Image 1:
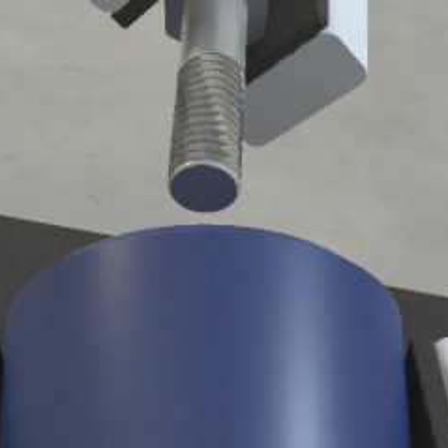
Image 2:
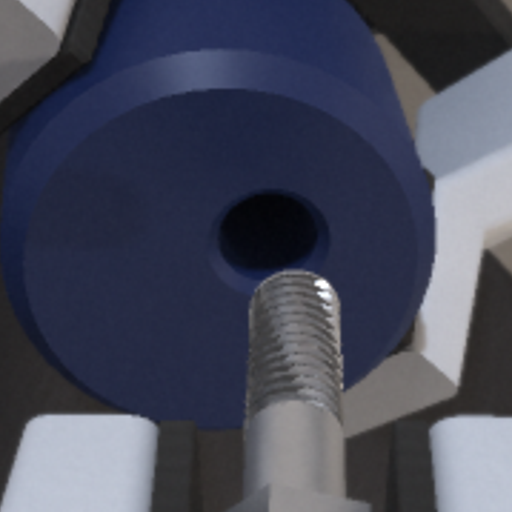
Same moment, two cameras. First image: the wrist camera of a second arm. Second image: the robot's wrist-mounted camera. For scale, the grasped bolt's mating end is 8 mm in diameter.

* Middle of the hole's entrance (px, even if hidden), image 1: (199, 297)

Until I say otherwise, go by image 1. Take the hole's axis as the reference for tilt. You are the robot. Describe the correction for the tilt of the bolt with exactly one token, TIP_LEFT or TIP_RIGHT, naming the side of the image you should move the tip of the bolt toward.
TIP_RIGHT

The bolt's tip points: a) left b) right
a
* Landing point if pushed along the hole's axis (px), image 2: (280, 229)
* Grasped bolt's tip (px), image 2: (294, 305)
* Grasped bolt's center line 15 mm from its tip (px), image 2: (294, 424)
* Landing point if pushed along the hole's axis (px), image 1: (203, 288)
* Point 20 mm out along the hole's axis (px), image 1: (200, 139)

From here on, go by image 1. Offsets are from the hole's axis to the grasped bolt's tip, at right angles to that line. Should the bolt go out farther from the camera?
Yes

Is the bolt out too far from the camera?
No
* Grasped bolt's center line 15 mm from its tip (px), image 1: (210, 88)

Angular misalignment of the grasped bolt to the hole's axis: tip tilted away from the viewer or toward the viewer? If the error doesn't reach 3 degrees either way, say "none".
Toward

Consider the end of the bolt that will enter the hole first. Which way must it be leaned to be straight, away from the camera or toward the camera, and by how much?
Away from the camera, 6°
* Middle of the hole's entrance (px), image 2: (268, 244)
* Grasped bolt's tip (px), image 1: (203, 189)
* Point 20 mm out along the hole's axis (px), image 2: (292, 379)
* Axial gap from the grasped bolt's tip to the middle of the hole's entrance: 12.0 mm

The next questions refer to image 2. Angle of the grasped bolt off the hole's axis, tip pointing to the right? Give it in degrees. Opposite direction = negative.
+7
